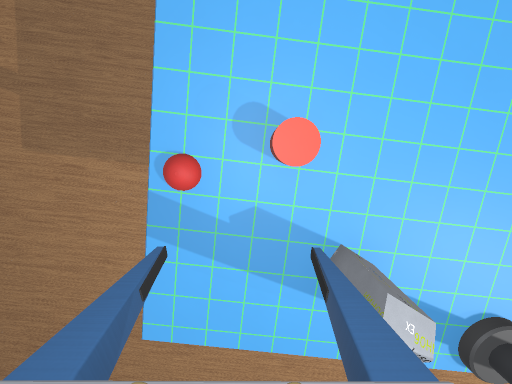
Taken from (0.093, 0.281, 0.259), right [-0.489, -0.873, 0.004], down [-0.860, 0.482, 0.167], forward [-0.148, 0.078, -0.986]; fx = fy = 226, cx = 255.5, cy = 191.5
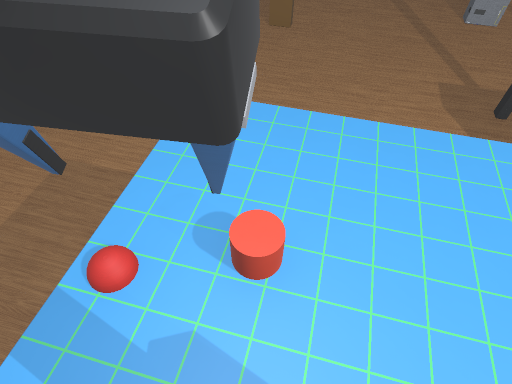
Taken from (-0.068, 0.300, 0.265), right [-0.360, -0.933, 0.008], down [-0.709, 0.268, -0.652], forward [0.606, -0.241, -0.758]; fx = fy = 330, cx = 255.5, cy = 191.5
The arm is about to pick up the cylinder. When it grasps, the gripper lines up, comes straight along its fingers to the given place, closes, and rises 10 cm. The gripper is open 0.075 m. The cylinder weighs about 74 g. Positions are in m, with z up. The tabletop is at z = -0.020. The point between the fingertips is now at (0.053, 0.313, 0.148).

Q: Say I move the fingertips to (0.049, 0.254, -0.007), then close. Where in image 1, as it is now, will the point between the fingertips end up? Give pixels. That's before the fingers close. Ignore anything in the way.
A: (293, 175)

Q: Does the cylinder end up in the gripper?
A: No.
